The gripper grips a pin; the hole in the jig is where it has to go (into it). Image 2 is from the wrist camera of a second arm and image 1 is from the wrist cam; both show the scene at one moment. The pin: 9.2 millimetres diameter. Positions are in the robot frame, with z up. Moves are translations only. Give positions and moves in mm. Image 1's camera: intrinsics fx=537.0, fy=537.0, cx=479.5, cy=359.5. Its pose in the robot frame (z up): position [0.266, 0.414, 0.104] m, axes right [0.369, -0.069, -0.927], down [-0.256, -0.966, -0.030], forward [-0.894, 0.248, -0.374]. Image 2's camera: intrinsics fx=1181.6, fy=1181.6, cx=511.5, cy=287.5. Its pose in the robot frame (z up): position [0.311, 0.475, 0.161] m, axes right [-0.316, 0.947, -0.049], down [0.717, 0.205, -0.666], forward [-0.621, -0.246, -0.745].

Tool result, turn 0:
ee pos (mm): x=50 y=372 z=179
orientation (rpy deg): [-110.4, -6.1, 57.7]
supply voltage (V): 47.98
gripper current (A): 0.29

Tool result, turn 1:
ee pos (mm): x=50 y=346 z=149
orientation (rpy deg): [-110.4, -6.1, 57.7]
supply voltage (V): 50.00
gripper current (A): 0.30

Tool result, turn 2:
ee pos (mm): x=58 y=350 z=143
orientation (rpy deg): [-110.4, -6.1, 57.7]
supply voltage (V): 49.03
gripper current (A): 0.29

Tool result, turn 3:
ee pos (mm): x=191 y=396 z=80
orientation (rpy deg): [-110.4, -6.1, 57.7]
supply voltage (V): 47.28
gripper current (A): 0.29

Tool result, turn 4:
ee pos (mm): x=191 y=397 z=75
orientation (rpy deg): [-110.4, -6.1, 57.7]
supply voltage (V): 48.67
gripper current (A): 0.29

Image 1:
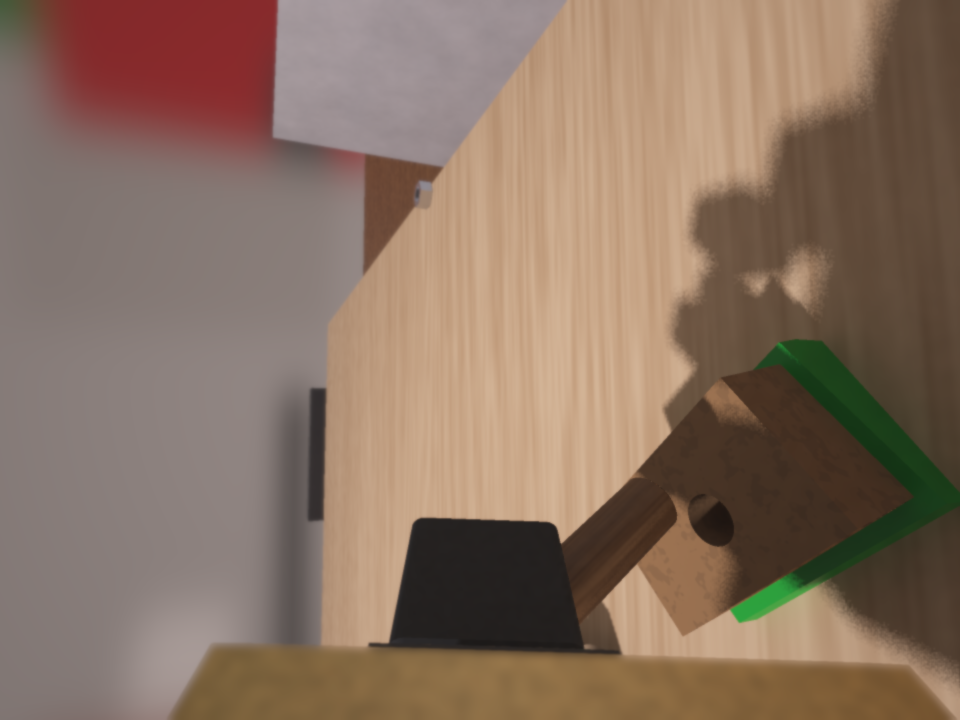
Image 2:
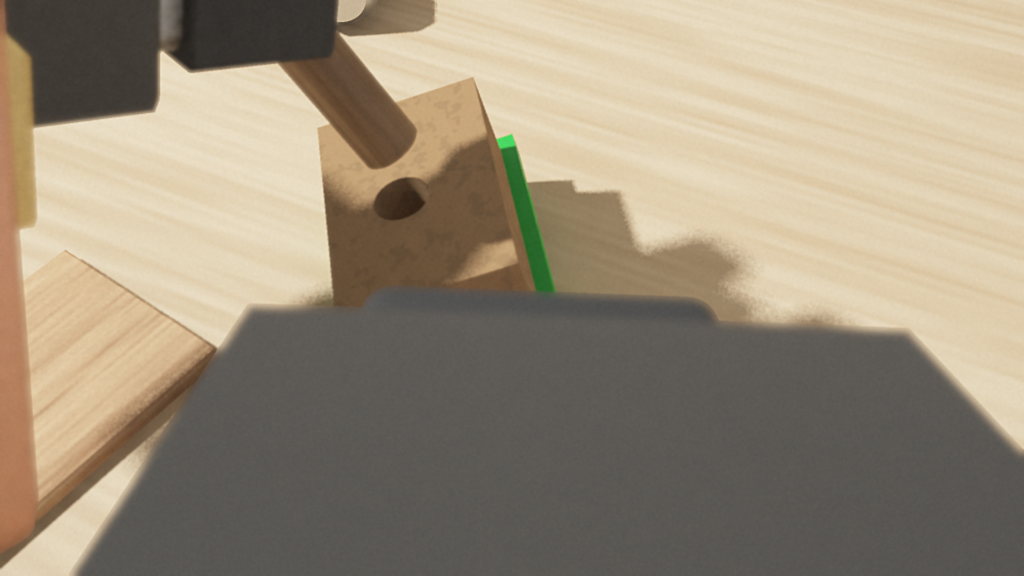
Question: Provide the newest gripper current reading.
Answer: 0.29 A

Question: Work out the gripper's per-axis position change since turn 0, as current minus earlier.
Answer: x=141 y=25 z=-104

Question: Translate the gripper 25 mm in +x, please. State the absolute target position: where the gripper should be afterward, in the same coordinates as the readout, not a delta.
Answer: x=216 y=397 z=75
